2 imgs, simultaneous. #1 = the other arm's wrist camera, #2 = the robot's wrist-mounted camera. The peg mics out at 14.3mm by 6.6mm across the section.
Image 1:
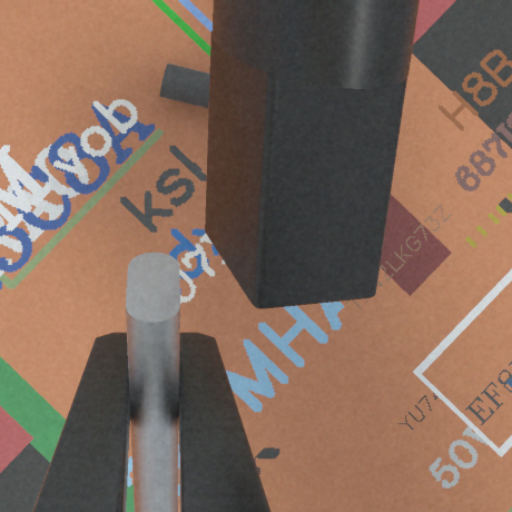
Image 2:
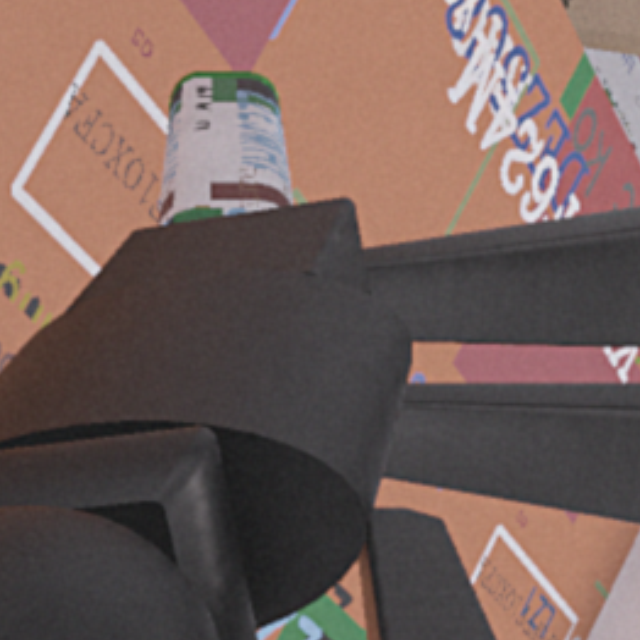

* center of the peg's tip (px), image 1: (153, 285)
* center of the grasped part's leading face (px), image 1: (283, 262)
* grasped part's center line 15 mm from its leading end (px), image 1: (294, 139)
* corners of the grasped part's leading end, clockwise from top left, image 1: (202, 231), (307, 222), (378, 298), (254, 311)
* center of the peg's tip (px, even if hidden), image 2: (230, 418)
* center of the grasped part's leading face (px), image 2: (253, 284)
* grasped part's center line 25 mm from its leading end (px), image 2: (203, 371)
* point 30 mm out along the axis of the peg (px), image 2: (233, 549)
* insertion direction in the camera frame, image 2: [0.04, -0.39, 0.92]
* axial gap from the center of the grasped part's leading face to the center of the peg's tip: 4.8 mm
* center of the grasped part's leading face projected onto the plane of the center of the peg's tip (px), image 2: (252, 269)
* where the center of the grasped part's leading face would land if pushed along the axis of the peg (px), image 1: (280, 293)
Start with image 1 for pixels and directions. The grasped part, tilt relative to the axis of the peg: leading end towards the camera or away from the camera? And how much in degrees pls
10.5° towards
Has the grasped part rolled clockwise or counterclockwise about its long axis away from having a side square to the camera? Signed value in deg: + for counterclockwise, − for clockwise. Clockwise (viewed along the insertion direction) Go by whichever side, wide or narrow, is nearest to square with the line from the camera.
21.4
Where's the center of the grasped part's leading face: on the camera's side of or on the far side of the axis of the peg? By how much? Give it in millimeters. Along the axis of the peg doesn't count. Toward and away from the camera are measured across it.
0.6 mm to the camera's side
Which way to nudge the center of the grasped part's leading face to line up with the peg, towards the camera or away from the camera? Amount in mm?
0.6 mm away
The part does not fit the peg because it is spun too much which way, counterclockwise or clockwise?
counterclockwise
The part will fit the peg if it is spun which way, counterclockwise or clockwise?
clockwise
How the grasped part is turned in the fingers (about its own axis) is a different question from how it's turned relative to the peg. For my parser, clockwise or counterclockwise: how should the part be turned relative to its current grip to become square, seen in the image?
clockwise
